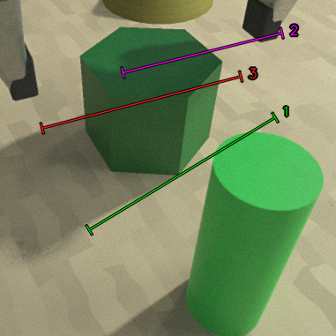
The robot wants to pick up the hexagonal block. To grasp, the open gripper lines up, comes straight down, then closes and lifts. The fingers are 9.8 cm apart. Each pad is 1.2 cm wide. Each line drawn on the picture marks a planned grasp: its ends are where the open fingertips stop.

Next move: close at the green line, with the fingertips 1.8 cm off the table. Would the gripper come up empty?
Yes
